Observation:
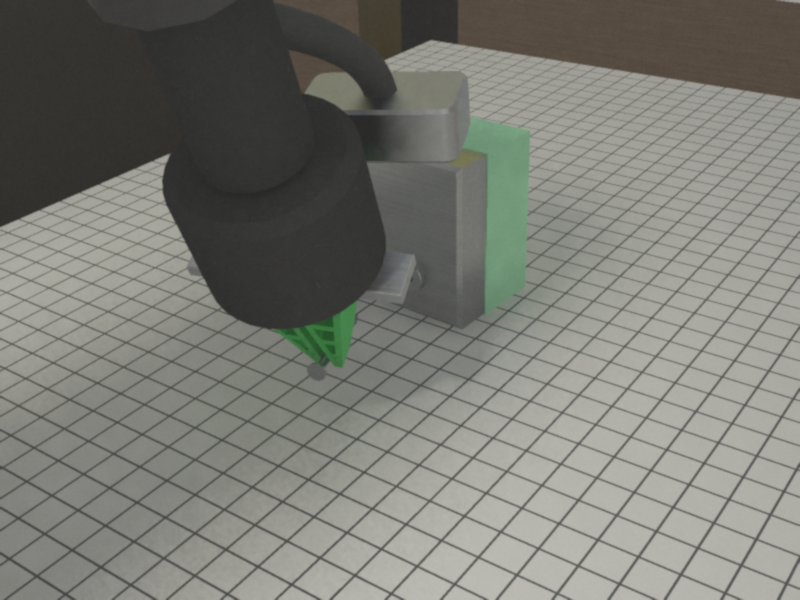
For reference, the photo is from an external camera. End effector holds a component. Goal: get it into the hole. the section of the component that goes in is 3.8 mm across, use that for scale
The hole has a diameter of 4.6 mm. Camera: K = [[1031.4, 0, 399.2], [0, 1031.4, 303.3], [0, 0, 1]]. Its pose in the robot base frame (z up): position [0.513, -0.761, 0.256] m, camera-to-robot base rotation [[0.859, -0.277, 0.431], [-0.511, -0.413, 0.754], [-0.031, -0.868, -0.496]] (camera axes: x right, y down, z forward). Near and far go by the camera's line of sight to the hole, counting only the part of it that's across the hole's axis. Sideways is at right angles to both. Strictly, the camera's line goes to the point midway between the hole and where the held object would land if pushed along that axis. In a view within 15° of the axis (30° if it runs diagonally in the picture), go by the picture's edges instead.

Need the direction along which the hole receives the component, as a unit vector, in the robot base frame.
[0.93, 0.36, 0.00]
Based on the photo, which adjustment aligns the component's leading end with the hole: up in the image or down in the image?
Up
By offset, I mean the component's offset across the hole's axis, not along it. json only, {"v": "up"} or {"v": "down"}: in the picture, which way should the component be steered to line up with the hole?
{"v": "up"}
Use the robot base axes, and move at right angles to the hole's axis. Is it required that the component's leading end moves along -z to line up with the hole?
No
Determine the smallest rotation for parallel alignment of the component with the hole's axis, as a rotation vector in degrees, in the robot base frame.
[0, -1, -21]
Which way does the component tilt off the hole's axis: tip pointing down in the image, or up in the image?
Up
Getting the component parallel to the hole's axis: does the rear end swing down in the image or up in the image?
Up
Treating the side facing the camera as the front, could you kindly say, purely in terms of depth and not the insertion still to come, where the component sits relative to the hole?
Behind it
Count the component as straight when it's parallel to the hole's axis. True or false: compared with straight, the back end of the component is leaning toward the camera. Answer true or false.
true
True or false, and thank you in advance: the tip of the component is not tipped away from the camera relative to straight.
False
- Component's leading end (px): (357, 314)
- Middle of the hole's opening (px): (408, 277)
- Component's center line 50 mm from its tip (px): (316, 371)
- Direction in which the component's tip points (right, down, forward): [0.31, -0.47, 0.83]
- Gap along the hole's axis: 38.4 mm
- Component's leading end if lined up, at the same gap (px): (357, 310)
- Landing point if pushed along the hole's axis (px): (409, 282)
